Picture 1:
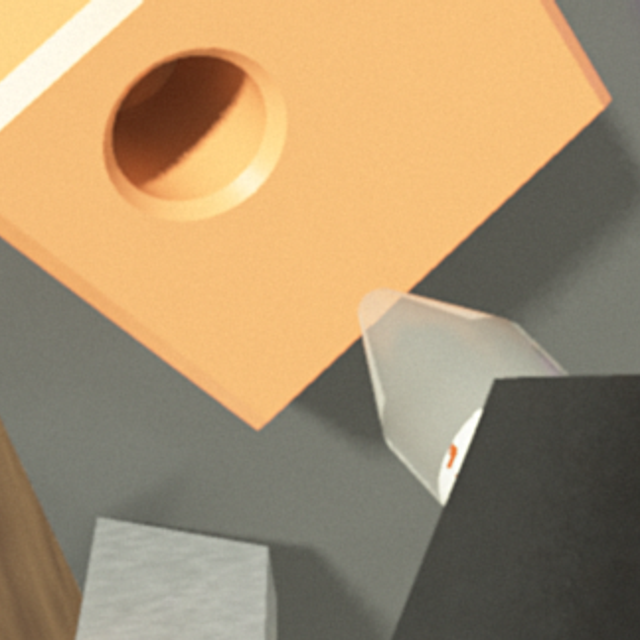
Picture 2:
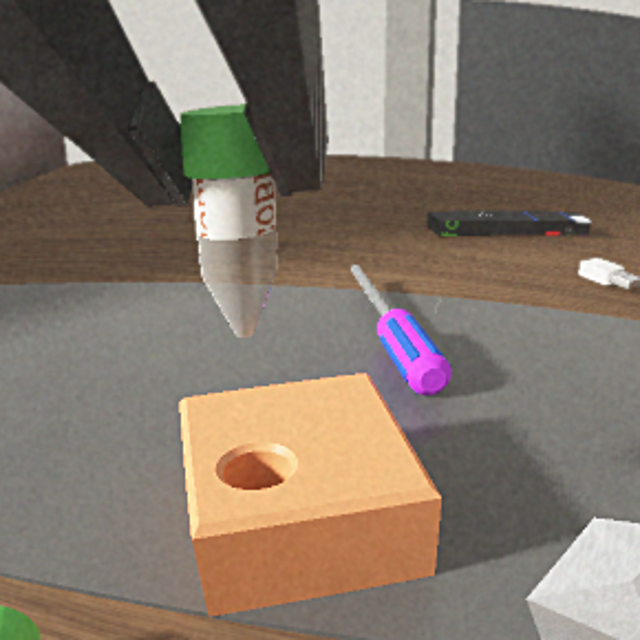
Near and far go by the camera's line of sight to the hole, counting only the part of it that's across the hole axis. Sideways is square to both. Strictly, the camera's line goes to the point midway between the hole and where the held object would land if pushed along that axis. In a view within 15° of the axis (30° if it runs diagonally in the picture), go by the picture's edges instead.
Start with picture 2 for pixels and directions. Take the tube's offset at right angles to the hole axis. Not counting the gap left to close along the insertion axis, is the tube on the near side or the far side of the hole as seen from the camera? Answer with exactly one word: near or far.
far
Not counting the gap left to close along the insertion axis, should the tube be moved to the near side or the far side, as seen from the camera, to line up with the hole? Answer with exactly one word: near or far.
near
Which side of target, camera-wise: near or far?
Far.
